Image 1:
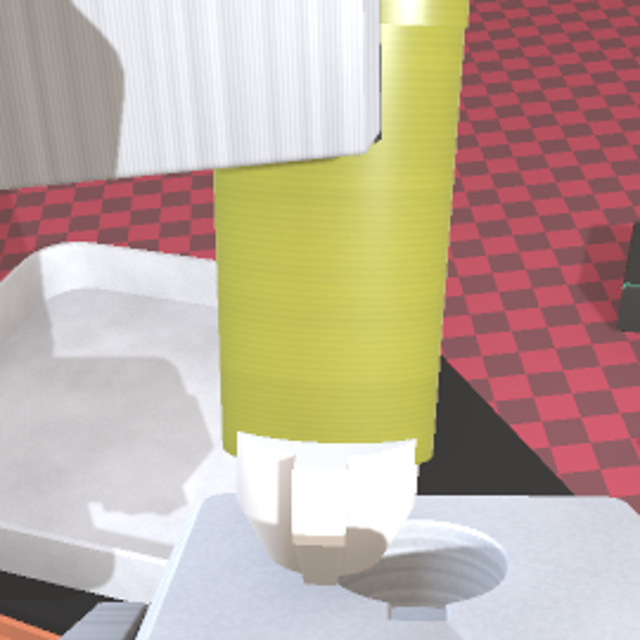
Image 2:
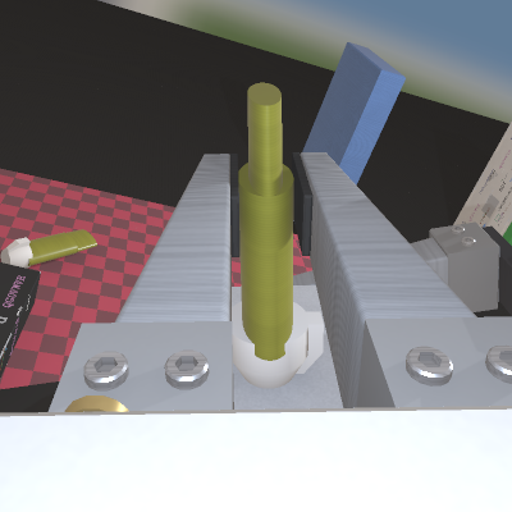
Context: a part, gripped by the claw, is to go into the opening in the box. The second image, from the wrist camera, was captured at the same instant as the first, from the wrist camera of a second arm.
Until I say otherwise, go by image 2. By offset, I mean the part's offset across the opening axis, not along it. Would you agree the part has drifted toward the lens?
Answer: Yes
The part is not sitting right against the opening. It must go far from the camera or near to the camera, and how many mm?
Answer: Far from the camera, by 10.7 mm.
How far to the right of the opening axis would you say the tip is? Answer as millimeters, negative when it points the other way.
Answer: 0.0
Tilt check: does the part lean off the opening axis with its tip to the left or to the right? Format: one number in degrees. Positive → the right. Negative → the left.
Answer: 1
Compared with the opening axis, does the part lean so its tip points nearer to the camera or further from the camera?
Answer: Nearer
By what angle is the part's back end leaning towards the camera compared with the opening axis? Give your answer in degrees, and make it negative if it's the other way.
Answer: -2
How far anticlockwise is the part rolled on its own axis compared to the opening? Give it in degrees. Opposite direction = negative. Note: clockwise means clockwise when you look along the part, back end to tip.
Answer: 0
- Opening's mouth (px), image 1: x=416, y=559
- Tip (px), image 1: x=325, y=549
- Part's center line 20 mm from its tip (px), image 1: x=328, y=381
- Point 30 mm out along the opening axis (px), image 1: x=424, y=294
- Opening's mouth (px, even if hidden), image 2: x=268, y=343
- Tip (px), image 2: x=267, y=369
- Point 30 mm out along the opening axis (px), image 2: x=269, y=248
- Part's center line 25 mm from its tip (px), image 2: x=266, y=284
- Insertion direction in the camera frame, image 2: [0.02, 0.93, 0.37]
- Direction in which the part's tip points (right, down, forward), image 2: [0.03, 0.94, 0.34]
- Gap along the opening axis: 0.7 mm
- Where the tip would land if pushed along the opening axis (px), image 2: x=267, y=371
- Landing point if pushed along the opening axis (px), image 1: x=325, y=555
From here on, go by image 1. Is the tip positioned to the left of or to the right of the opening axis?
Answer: Left
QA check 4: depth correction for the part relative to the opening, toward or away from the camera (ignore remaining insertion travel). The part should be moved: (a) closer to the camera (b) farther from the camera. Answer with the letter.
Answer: a
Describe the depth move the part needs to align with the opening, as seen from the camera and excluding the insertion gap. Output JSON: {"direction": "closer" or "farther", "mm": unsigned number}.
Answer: {"direction": "closer", "mm": 1.0}
